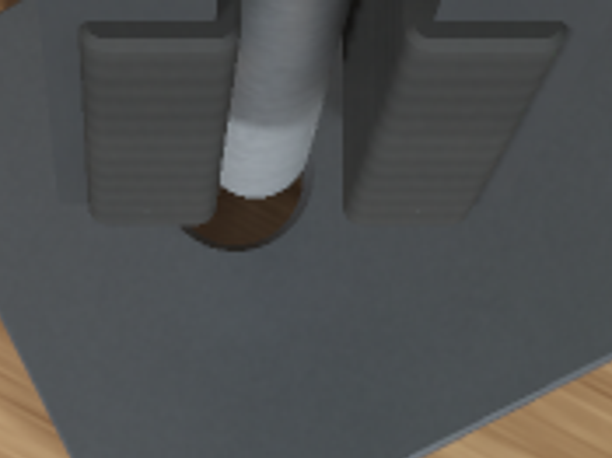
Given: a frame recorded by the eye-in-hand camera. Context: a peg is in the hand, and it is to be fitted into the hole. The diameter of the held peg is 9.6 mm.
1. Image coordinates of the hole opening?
(237, 175)
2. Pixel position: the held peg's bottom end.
(255, 143)
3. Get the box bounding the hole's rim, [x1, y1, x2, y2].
[171, 109, 303, 240]
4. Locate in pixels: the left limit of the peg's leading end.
(201, 143)
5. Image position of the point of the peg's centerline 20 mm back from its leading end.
(278, 26)
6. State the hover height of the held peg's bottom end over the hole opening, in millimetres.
8 mm
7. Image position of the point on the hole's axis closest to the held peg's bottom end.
(236, 136)
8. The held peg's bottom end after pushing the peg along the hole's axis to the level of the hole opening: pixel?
(254, 181)
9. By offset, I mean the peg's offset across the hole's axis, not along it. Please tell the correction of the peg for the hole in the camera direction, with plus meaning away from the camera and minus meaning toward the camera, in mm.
+1 mm
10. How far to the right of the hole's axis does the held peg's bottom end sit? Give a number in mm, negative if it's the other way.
+2
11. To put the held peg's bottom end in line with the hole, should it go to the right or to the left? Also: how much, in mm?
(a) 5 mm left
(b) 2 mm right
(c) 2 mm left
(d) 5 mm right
c
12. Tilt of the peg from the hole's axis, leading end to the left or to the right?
left
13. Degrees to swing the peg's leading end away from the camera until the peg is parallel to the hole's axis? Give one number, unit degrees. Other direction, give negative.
-1
